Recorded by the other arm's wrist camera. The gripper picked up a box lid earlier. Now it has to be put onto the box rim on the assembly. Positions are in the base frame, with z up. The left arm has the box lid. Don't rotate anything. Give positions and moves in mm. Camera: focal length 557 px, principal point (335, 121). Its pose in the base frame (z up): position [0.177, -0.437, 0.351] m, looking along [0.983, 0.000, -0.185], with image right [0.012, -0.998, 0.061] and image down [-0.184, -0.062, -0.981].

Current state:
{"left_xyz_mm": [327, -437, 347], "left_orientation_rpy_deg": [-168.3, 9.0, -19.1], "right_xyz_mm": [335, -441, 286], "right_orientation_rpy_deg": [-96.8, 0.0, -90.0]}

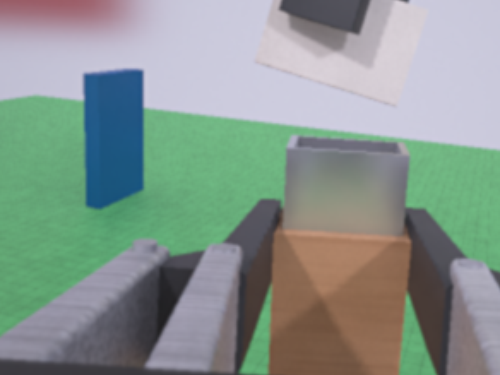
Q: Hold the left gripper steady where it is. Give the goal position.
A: [327, -437, 347]
